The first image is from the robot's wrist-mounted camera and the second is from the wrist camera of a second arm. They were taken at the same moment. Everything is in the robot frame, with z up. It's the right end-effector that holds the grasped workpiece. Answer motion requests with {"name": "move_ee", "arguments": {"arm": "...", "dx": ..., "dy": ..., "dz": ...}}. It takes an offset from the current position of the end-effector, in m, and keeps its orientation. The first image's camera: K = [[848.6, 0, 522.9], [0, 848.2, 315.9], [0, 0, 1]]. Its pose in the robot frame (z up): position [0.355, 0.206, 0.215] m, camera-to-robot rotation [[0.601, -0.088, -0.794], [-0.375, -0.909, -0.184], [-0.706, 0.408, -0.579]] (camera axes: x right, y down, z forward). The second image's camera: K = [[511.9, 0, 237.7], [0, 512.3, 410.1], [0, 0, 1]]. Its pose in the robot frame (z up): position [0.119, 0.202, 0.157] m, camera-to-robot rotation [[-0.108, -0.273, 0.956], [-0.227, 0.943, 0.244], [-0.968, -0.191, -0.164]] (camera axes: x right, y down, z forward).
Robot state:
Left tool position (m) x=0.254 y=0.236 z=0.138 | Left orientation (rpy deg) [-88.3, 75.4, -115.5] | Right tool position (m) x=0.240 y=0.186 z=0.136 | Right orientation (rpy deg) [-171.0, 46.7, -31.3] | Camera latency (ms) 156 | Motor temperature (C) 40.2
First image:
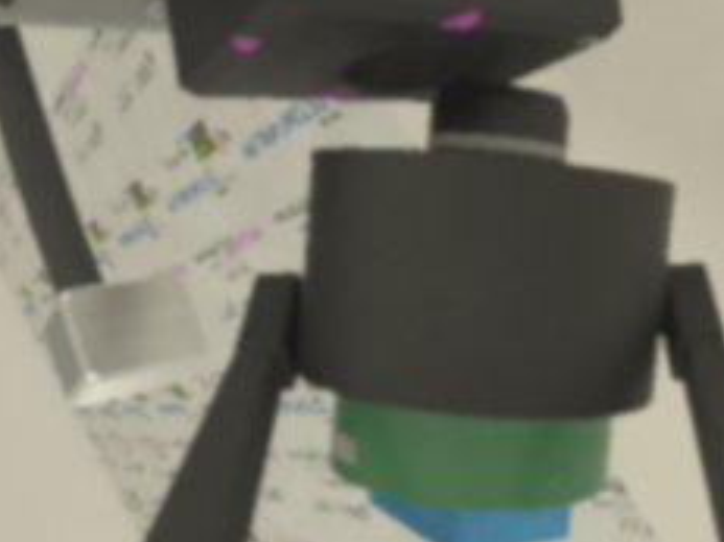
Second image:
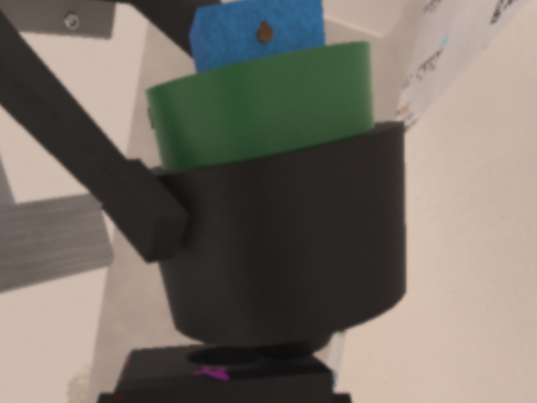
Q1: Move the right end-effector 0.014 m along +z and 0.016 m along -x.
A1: {"name": "move_ee", "arguments": {"arm": "right", "dx": -0.016, "dy": 0.000, "dz": 0.014}}
